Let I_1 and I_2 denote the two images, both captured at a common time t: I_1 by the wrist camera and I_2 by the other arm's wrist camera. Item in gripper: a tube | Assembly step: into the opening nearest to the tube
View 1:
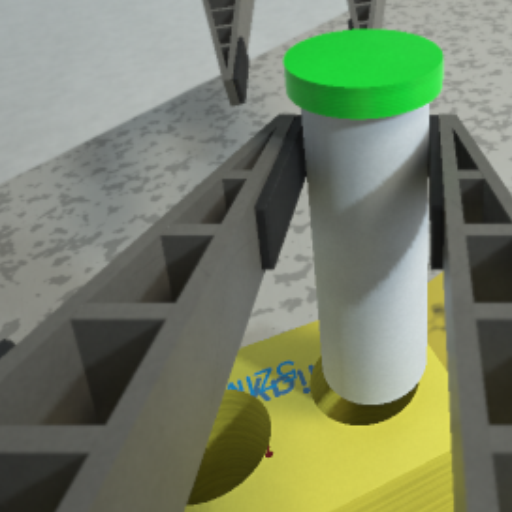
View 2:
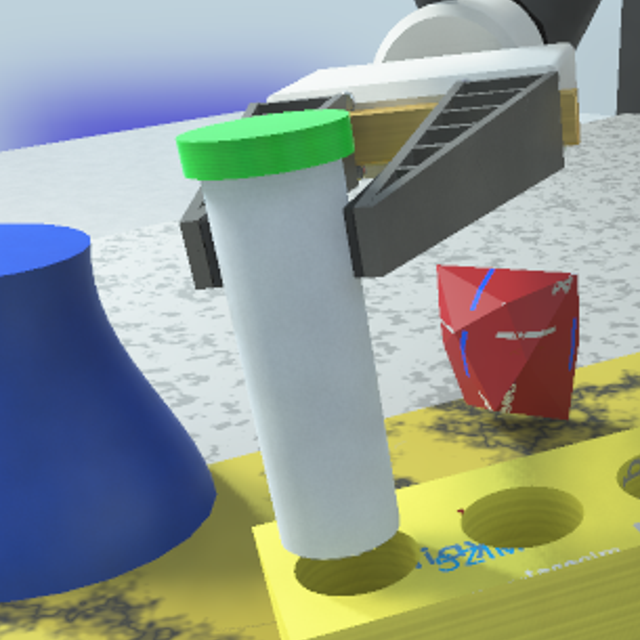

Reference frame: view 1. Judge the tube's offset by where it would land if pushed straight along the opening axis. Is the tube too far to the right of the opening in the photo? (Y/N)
Y

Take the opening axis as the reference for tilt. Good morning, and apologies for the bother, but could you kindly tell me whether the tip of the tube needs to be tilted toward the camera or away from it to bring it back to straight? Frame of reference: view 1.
Toward

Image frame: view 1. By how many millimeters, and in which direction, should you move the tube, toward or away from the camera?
1.4 mm away from the camera

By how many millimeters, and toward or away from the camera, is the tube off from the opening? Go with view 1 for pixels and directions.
1.4 mm toward the camera.
